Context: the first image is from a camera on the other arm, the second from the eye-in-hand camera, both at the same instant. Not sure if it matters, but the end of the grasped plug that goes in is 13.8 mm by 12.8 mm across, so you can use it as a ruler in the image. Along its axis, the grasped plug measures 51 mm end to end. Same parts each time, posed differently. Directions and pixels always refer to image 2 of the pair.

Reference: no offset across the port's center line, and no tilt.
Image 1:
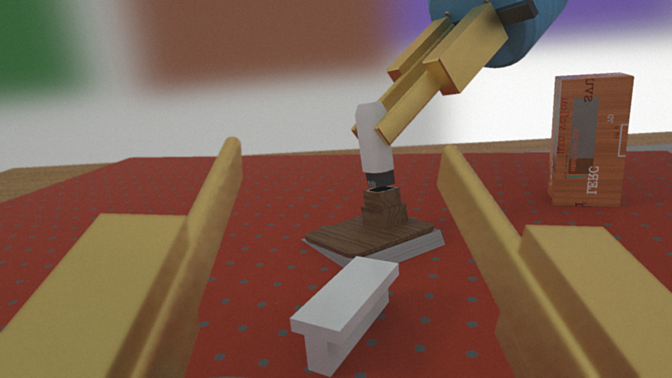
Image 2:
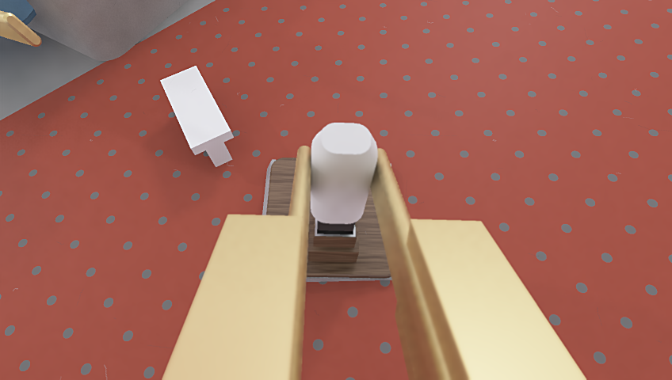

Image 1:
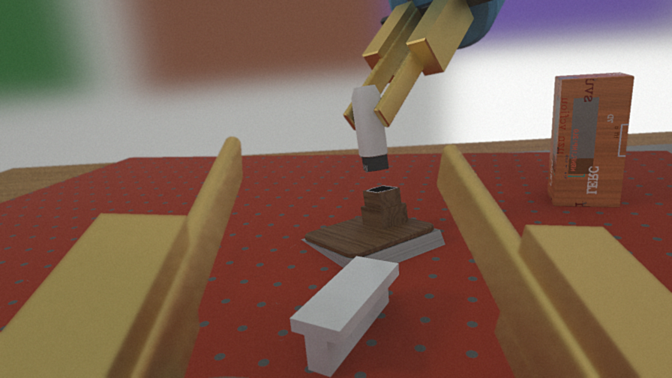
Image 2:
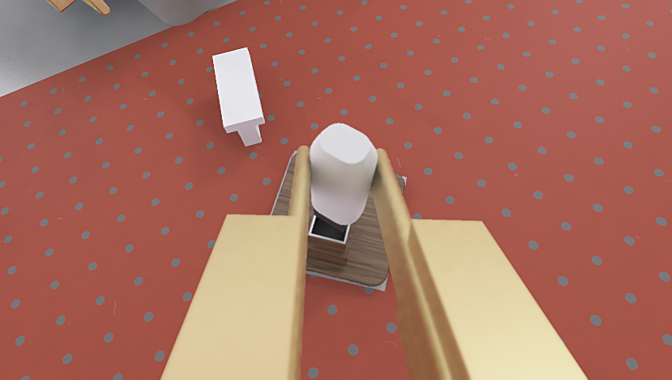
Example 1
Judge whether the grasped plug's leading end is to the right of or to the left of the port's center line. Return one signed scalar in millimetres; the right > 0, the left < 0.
2.0
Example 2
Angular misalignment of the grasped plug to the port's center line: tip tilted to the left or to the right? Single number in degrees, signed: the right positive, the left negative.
0
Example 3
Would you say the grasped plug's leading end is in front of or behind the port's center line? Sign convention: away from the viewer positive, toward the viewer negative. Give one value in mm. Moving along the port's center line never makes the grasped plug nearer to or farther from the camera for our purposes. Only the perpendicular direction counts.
0.4
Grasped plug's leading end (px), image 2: (337, 211)
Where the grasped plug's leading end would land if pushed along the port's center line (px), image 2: (335, 222)
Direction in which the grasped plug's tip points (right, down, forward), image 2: [-0.04, 0.44, 0.90]

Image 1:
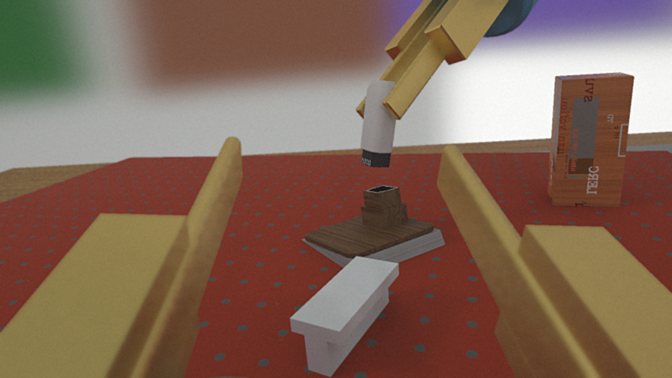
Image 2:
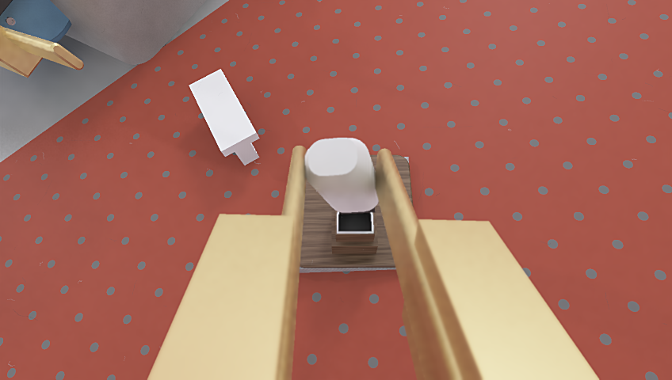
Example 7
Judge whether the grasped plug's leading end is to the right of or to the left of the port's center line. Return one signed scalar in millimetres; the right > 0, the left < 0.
0.5
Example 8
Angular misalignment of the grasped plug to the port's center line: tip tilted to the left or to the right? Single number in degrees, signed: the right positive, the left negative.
9
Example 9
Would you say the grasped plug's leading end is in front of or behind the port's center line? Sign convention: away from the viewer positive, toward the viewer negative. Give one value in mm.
2.2
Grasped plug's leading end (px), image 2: (357, 198)
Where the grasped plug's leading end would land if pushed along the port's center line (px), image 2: (356, 212)
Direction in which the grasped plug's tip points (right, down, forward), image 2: [0.19, 0.26, 0.95]

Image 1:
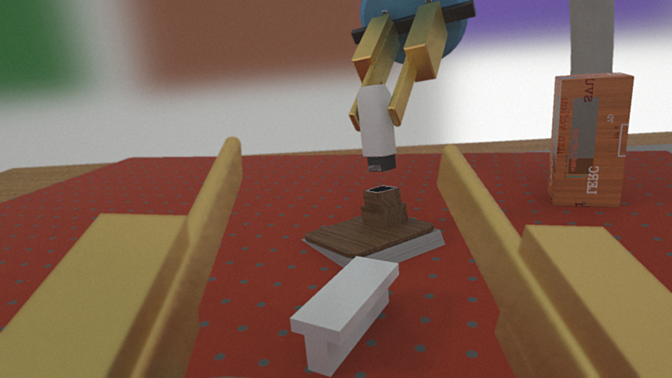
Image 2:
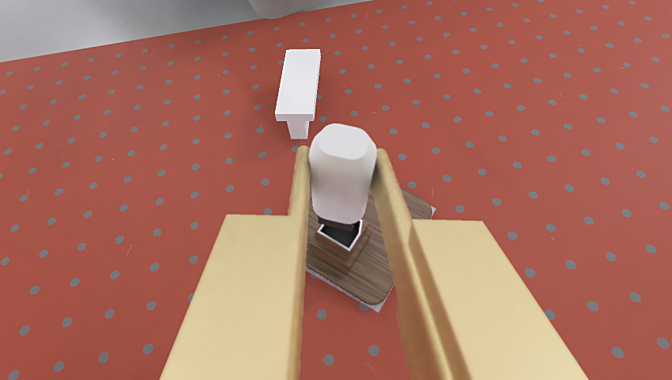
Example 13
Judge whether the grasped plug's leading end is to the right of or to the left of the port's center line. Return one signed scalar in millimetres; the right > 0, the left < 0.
-2.2
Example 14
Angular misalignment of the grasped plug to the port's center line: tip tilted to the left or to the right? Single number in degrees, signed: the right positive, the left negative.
1
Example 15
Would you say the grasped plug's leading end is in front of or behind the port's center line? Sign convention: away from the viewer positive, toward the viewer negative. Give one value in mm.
0.4
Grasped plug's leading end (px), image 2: (339, 213)
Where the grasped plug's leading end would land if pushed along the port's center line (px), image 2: (337, 225)
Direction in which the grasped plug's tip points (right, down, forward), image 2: [-0.02, 0.46, 0.89]

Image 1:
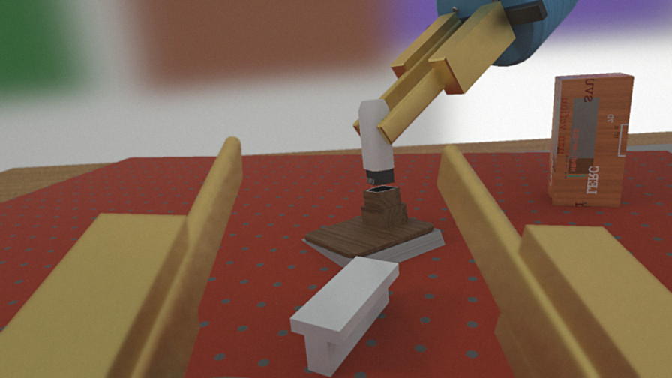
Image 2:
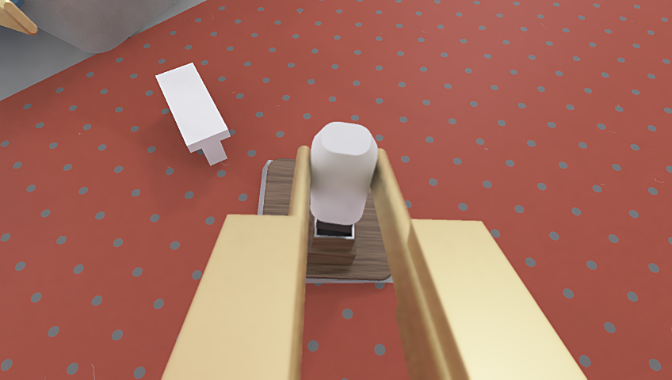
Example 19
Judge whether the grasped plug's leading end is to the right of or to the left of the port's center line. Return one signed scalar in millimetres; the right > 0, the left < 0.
0.0
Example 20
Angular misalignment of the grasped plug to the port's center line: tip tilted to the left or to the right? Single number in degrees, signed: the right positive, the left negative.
3
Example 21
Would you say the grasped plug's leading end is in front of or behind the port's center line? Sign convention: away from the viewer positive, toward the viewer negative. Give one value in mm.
0.0
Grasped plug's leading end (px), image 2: (335, 216)
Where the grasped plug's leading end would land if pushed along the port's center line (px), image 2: (334, 220)
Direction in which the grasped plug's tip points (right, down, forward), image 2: [-0.06, 0.50, 0.86]

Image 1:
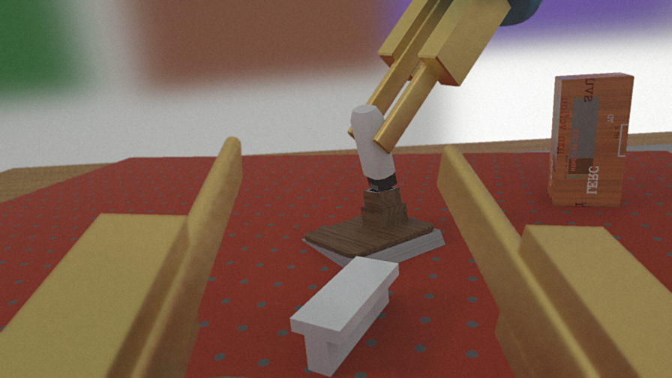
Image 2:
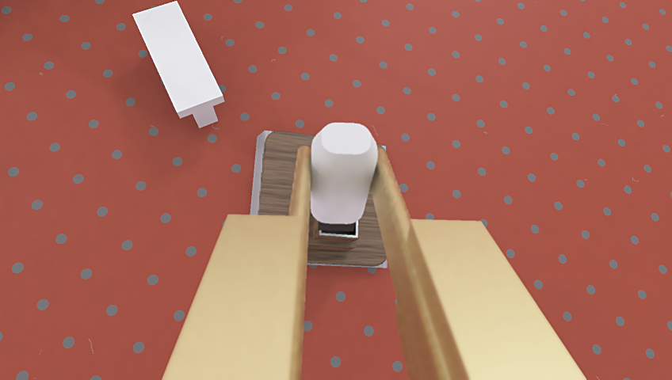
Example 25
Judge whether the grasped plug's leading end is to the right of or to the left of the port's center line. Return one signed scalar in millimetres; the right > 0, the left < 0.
-2.1
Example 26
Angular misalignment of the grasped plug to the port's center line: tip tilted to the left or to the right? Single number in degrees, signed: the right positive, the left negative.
11
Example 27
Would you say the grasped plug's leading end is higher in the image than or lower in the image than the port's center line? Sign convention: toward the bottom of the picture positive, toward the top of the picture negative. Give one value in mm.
0.0
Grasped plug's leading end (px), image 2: (335, 216)
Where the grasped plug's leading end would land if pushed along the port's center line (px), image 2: (334, 217)
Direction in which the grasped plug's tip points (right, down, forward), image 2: [-0.06, 0.50, 0.86]
